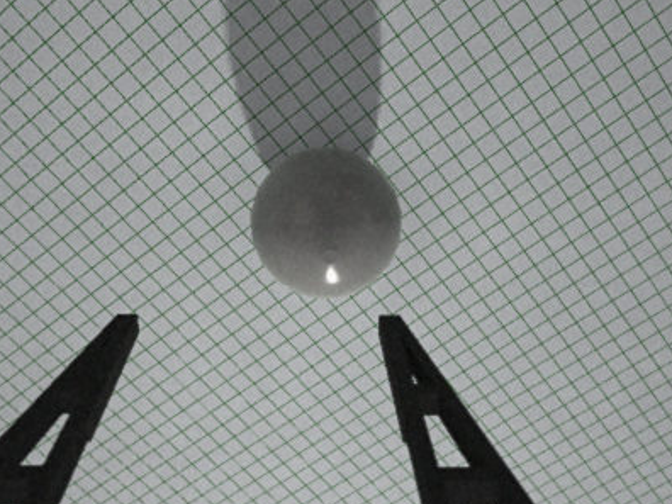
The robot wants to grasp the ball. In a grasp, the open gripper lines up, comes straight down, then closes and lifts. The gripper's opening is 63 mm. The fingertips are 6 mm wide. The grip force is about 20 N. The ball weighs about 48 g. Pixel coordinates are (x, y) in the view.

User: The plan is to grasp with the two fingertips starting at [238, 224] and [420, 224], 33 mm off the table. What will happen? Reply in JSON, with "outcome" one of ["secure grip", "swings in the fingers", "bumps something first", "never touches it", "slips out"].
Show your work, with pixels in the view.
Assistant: Way in: clear.
The fingers overlap it by 20 mm from their tips.
Width at the pads: 50 mm
Once gripped, the pads press on it about 10° from head-on.
Weight: about 48 g
Center of mass: [325, 221], 2 mm horizontally from the middle of where it's gripped
The pads can hold that.
Answer: {"outcome": "secure grip"}
